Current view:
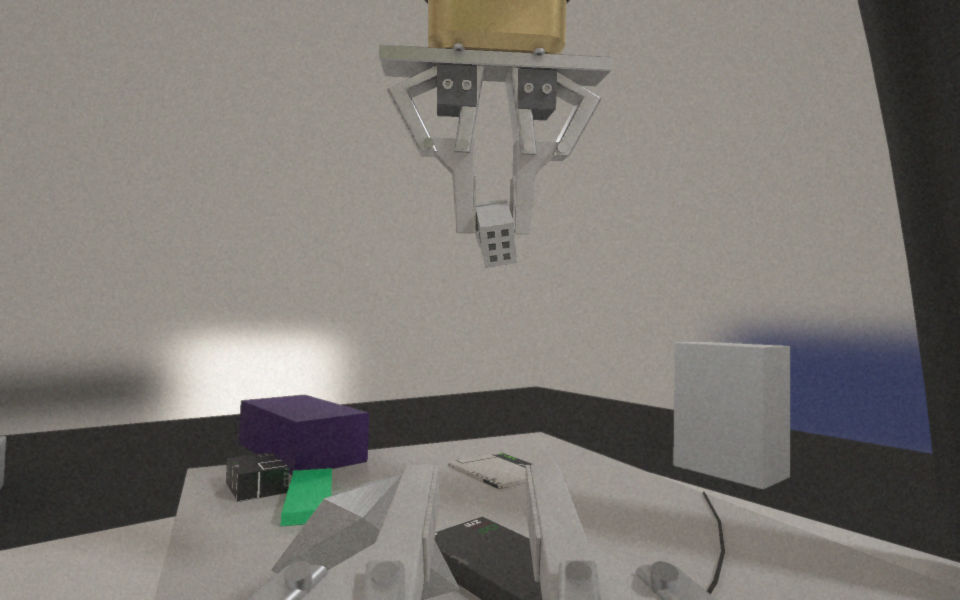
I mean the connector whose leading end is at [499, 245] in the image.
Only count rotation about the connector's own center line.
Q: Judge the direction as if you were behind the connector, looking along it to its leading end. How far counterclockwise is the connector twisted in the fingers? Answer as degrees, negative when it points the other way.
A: -9

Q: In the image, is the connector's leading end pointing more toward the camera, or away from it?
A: Toward
